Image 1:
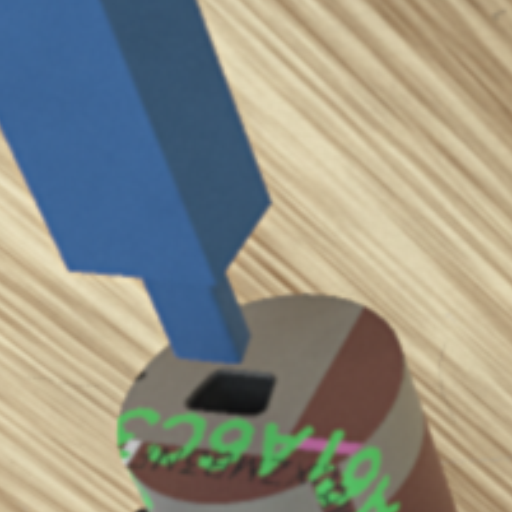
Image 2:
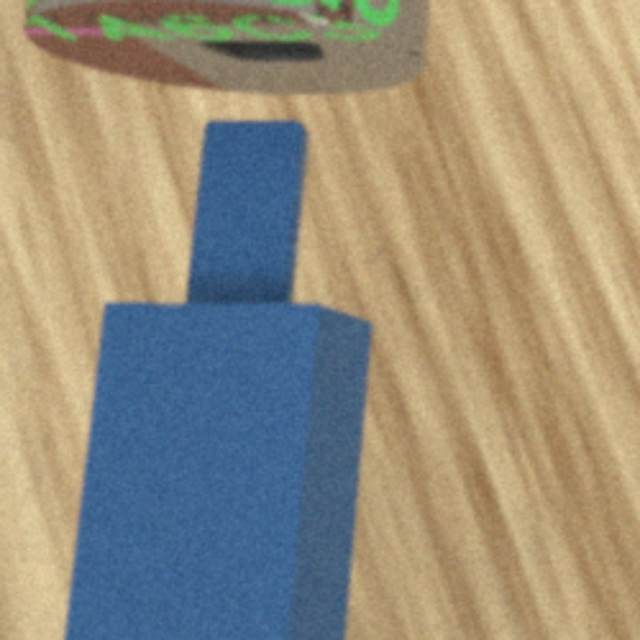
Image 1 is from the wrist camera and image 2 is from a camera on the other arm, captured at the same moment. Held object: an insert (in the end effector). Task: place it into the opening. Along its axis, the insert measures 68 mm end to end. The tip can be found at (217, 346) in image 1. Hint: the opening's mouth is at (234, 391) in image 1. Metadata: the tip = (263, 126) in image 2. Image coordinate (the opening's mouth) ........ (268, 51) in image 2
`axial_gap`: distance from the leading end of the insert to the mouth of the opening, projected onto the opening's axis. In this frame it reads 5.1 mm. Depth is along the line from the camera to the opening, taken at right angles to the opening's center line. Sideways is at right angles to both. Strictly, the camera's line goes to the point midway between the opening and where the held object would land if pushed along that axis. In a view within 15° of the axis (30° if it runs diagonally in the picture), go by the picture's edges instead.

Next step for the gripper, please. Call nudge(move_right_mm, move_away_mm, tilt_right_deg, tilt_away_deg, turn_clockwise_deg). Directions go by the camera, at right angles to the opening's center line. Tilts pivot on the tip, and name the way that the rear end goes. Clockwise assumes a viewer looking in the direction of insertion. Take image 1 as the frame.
nudge(-0.2, -0.2, 0, 0, 0)
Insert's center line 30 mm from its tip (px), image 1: (96, 60)
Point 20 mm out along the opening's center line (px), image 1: (158, 215)
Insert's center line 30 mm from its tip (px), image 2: (215, 593)
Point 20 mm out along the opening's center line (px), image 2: (239, 351)
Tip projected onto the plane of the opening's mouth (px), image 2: (270, 52)
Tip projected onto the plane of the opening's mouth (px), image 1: (235, 389)
